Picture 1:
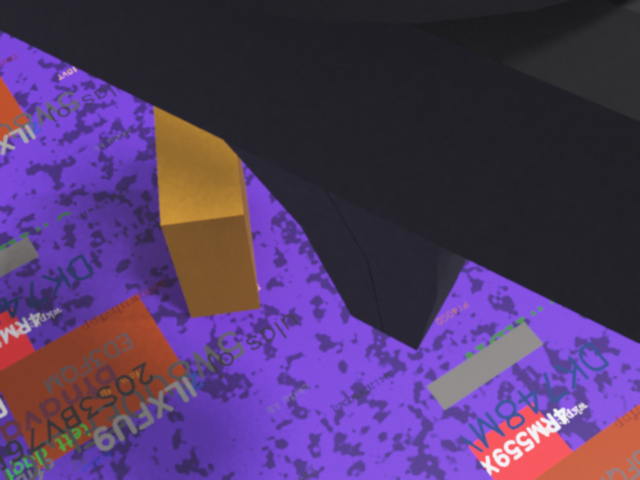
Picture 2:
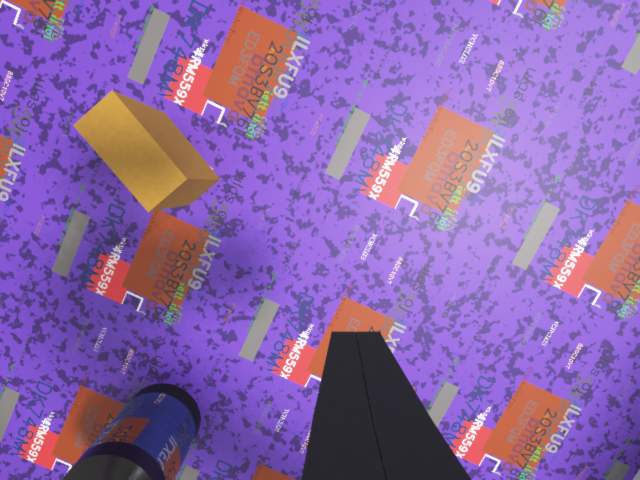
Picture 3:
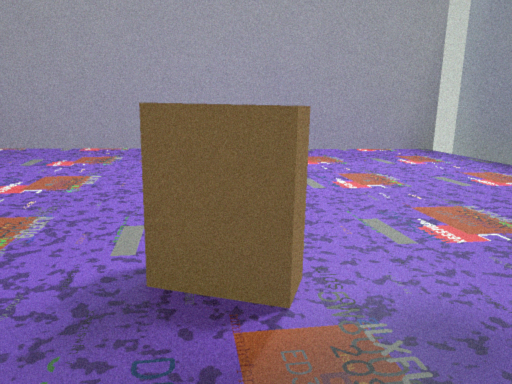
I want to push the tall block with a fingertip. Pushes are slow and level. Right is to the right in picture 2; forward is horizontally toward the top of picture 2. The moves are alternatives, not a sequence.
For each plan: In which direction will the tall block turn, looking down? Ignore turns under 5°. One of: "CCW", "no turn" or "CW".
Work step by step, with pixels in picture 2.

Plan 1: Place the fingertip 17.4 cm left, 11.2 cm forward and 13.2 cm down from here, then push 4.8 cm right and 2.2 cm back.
Center of mass: (157, 156)
Path: (48, 82) to (131, 120)
Looking along the push, its line passes 1.6 cm left of the center of mass.
Pushing on the left turns it clockwise.
Answer: CW

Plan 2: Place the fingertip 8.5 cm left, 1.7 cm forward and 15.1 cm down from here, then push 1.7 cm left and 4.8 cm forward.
Center of mass: (157, 156)
Path: (212, 235) to (183, 162)
Looking along the push, its line passes 1.4 cm right of the center of mass.
Pushing on the right turns it counterclockwise.
Answer: CCW
